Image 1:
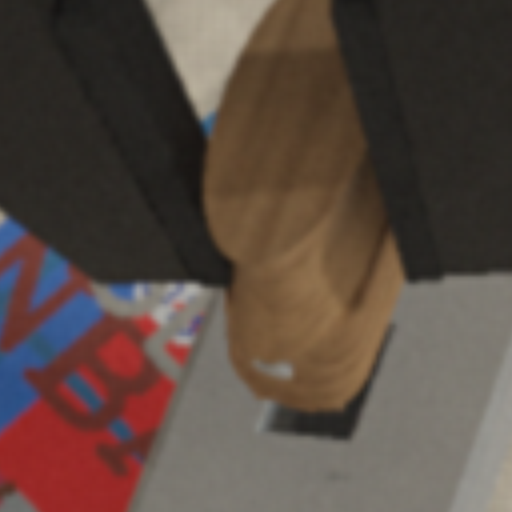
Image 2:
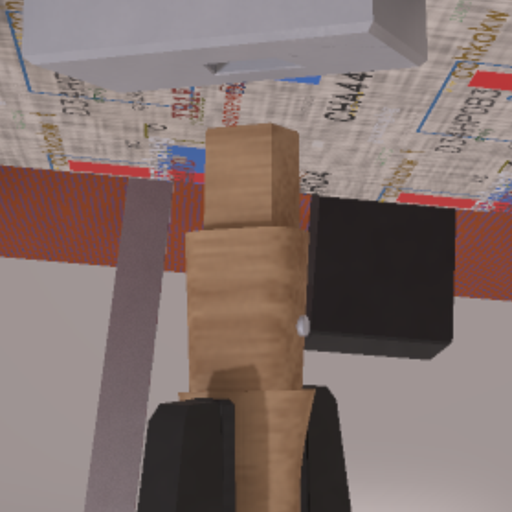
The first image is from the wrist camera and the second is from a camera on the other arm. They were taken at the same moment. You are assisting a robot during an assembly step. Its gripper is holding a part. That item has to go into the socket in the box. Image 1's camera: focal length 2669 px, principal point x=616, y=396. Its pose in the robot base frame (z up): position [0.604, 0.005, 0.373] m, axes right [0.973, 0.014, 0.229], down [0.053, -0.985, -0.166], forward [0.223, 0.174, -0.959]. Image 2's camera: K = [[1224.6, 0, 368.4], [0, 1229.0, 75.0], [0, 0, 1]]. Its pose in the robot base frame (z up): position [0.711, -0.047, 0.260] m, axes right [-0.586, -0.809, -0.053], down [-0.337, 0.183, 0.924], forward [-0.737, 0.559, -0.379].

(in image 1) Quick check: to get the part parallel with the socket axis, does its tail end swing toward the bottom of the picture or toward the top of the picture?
Up
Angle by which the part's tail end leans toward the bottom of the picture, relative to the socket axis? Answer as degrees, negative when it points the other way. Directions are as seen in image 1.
2
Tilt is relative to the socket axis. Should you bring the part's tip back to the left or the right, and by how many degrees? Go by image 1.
The right, 3°
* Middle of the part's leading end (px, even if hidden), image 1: x=323, y=340
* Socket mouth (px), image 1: x=329, y=368
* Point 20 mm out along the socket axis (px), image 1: x=300, y=282
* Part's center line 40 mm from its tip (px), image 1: x=303, y=152
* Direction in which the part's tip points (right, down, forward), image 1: [-0.09, 0.19, 0.98]
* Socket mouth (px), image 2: x=249, y=66
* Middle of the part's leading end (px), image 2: x=248, y=130
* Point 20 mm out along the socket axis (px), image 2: x=250, y=258
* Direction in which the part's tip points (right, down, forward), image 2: [-0.02, -0.97, 0.26]
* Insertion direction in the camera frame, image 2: [-0.03, -0.98, 0.19]
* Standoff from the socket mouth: 7 mm
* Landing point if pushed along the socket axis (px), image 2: x=247, y=66
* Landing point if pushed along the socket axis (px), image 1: x=332, y=367
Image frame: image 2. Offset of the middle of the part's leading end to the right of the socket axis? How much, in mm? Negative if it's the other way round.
0
